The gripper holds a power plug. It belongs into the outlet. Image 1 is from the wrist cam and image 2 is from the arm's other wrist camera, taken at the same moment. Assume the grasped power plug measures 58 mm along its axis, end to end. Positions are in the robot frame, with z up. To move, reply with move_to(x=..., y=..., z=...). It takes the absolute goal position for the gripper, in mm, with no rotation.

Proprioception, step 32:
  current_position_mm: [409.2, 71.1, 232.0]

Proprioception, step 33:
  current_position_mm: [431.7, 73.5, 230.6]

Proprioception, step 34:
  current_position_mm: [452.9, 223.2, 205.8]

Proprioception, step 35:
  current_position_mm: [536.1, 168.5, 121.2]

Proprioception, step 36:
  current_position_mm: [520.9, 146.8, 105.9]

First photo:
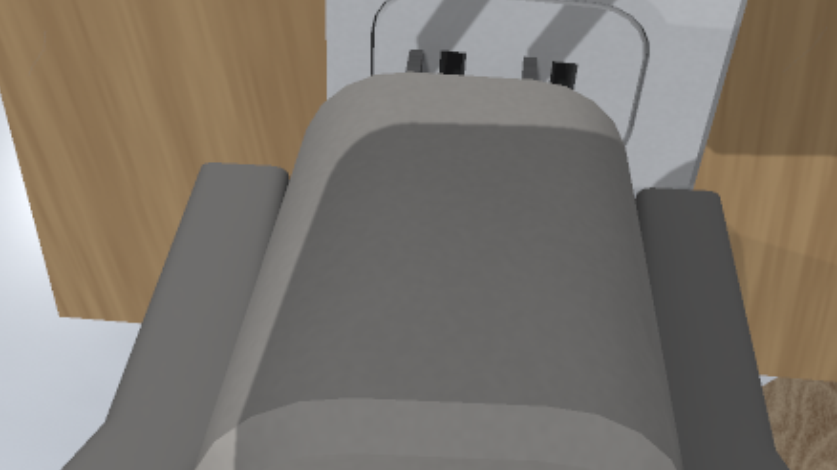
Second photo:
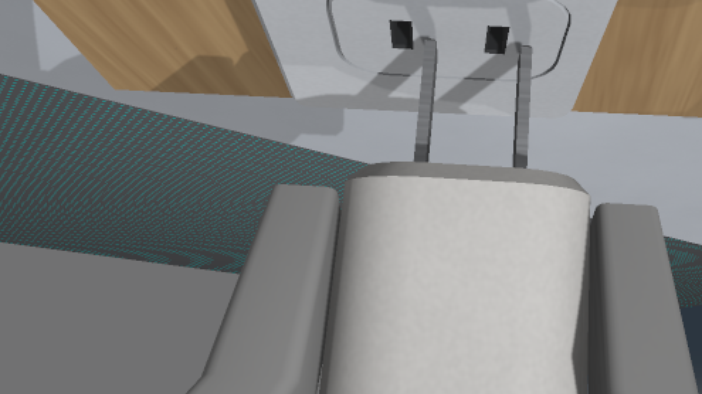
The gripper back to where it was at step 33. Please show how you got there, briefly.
Now at [520.9, 146.8, 105.9]
Move by [-89.2, -73.3, 124.7]
x: 520.9 - 89.2 = 431.7
y: 146.8 - 73.3 = 73.5
z: 105.9 + 124.7 = 230.6
Answer: move_to(x=431.7, y=73.5, z=230.6)
